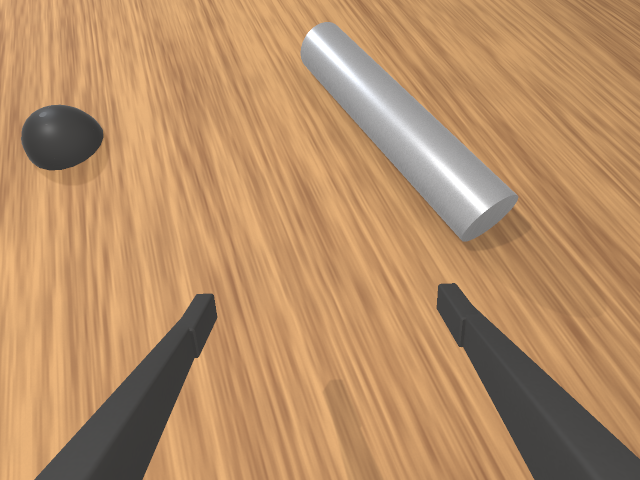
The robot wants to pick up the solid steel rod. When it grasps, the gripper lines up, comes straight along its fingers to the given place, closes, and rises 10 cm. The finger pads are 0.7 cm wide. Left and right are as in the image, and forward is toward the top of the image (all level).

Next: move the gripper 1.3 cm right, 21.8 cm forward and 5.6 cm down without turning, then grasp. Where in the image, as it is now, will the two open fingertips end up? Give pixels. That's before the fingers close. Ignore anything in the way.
(292, 58) and (391, 53)

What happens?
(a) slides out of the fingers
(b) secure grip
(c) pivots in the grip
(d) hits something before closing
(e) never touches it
a
